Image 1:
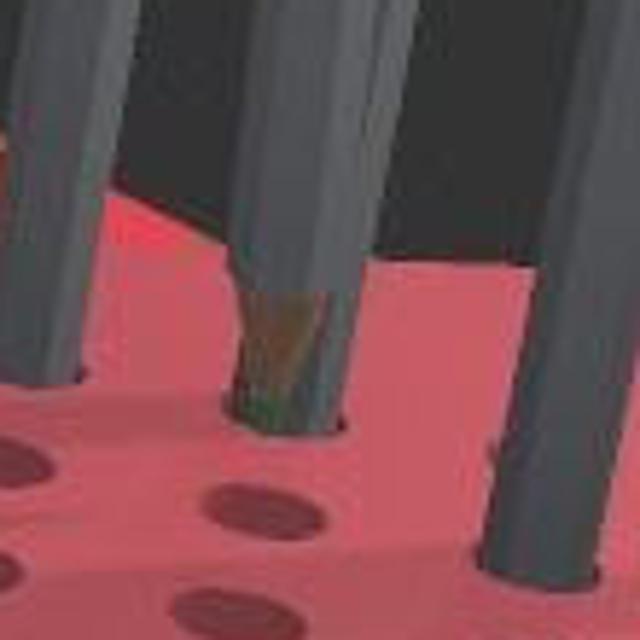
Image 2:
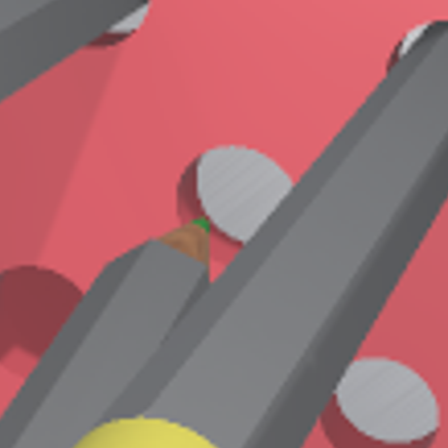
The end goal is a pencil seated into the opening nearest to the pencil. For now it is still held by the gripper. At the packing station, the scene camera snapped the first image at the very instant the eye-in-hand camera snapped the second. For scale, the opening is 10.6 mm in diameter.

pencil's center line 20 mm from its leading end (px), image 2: [138, 328]
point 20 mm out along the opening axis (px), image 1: [305, 274]
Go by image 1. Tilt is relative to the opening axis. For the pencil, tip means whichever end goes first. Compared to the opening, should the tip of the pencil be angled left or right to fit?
Left.
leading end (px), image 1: [263, 433]
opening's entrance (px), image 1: [261, 511]
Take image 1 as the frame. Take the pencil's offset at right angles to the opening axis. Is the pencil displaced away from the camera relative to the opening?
Yes
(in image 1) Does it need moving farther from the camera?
No.
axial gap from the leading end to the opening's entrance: 6.0 mm
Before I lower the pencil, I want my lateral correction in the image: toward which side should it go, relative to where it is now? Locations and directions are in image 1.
The right.
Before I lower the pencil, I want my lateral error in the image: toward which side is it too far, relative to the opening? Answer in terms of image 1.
The left.
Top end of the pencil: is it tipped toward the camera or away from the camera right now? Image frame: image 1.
toward
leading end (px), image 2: [203, 222]
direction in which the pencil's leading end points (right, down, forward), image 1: [-0.06, 0.88, 0.47]
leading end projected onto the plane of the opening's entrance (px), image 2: [222, 202]
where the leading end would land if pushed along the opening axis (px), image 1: [250, 504]
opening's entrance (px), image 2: [238, 207]
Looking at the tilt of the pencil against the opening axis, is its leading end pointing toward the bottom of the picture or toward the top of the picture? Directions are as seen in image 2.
up
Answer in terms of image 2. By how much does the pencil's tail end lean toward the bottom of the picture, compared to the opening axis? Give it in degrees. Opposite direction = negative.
+7
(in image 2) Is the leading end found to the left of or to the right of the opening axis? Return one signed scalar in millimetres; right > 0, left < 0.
-1.3
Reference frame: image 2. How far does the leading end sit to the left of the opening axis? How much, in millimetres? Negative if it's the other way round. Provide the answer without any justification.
+1.3
